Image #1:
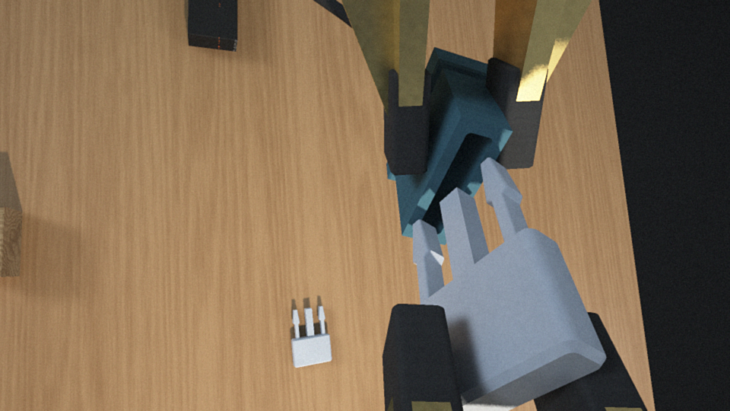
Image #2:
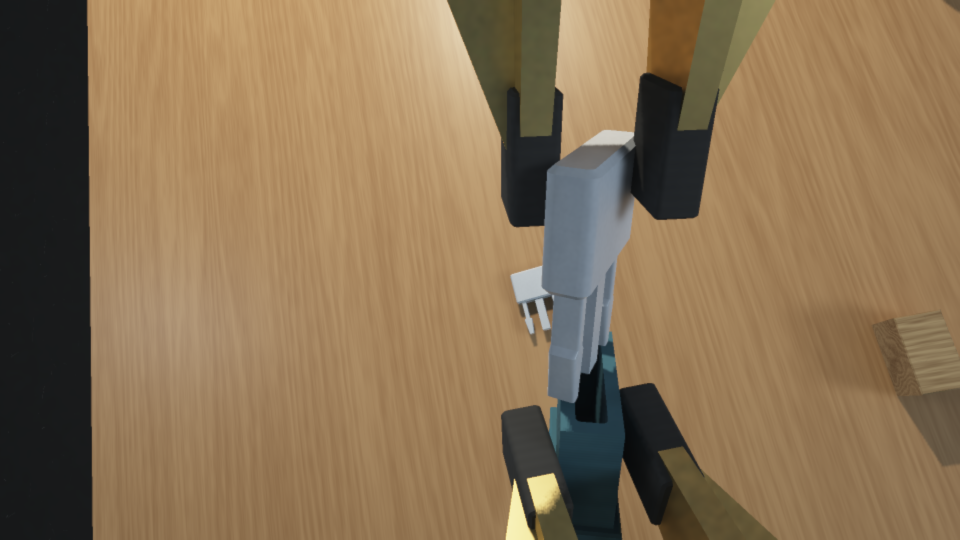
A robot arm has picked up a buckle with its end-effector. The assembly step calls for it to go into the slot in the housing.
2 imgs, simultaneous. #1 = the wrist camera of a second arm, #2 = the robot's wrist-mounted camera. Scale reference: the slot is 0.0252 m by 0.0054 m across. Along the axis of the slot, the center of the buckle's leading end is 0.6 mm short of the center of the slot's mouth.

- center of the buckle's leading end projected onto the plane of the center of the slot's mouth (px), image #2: (579, 368)
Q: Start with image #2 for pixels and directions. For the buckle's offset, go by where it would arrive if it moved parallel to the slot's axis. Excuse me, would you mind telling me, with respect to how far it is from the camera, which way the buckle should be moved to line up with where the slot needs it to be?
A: Nearer the camera
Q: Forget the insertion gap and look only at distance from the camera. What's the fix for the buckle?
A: Move it toward the camera.
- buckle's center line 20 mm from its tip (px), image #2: (588, 269)
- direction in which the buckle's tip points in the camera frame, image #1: [0.01, -0.66, 0.75]
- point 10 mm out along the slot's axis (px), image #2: (592, 329)
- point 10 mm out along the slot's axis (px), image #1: (461, 221)
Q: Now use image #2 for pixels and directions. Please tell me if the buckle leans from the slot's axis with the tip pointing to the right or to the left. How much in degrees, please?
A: 0.7° left
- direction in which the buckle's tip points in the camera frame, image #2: [0.00, 0.90, 0.43]
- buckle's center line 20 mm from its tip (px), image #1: (473, 276)
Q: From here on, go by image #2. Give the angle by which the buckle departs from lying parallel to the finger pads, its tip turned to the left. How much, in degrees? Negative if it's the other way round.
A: 1.4
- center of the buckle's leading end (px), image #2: (579, 365)
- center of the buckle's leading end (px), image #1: (456, 198)
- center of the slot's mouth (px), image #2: (589, 375)
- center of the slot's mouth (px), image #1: (452, 188)
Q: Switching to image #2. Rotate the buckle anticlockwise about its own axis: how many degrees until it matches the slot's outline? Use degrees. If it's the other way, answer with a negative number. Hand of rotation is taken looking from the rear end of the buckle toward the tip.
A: 18.8
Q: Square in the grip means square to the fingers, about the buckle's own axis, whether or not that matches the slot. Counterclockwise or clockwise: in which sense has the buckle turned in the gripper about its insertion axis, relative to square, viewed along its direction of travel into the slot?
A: Clockwise
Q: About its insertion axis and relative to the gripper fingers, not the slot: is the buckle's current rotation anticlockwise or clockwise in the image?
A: clockwise
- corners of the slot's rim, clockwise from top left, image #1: (467, 131), (494, 139), (439, 235), (416, 230)
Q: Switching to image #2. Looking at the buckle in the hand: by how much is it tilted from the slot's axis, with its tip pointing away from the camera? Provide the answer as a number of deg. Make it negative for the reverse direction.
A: -2.3
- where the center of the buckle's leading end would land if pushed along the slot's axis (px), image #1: (456, 196)
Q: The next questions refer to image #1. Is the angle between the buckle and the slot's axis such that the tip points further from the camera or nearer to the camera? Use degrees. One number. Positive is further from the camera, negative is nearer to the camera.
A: -1.3
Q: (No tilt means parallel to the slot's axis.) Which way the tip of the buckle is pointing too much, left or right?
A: It points too much to the right.
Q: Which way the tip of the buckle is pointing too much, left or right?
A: It points too much to the right.
